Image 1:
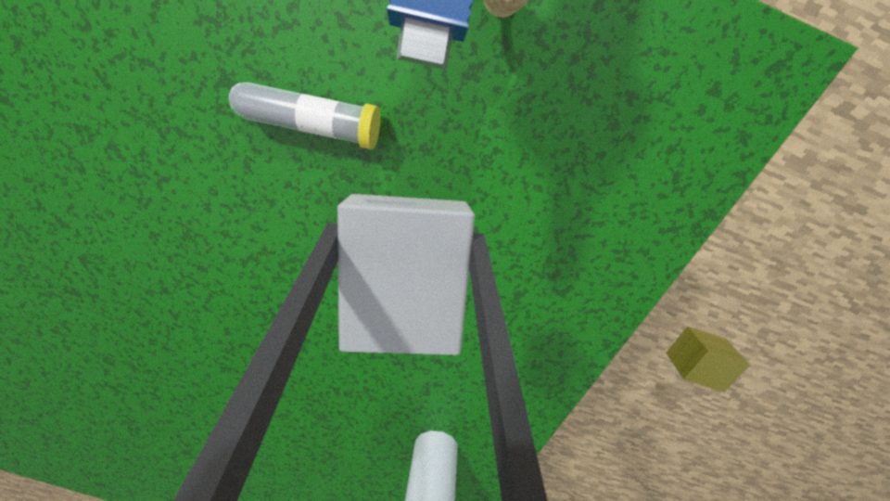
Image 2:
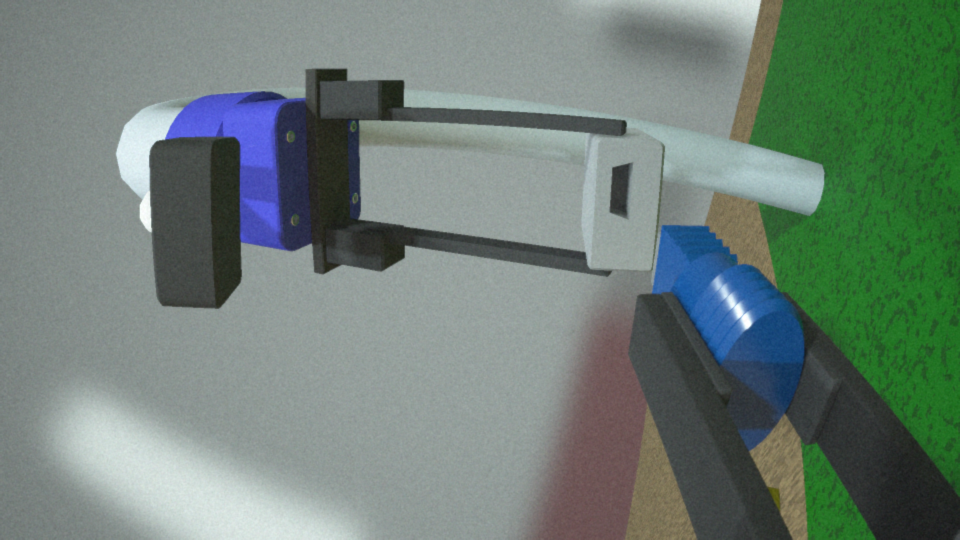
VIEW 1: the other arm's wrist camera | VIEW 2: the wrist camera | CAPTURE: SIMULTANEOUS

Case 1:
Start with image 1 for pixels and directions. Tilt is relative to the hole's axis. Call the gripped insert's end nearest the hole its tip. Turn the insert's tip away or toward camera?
away
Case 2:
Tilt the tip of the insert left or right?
Right
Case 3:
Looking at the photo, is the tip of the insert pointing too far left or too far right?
It's pointing too far left.
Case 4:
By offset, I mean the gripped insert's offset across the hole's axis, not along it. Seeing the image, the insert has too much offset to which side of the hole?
The right
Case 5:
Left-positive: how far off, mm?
-8 mm
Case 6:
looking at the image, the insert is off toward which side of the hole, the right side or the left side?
the right side
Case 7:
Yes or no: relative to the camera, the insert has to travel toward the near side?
Yes
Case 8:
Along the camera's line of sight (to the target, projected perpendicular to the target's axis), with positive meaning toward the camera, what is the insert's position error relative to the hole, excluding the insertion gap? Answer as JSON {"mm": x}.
{"mm": -6}
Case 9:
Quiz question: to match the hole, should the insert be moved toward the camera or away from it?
Toward it
